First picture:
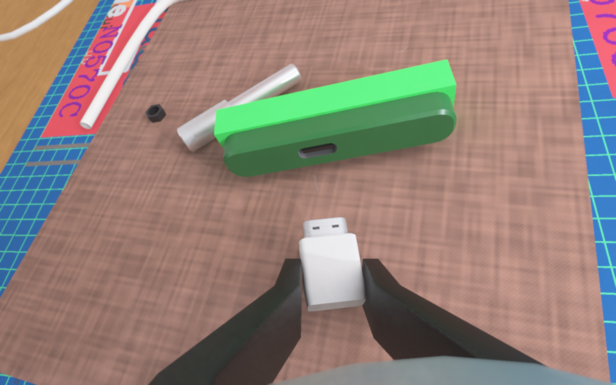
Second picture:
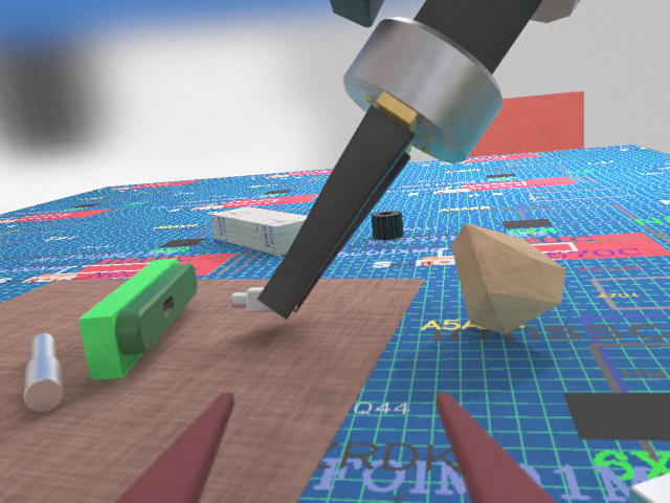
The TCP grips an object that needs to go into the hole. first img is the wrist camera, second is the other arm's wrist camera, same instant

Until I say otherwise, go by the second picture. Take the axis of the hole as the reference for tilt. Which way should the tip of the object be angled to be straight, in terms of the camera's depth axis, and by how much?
Away from the camera, 4°
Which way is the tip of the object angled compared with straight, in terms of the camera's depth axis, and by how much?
Toward the camera, 4°
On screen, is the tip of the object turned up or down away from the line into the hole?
up
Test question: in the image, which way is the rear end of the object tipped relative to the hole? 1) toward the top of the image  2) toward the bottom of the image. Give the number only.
2
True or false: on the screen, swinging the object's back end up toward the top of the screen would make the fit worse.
False
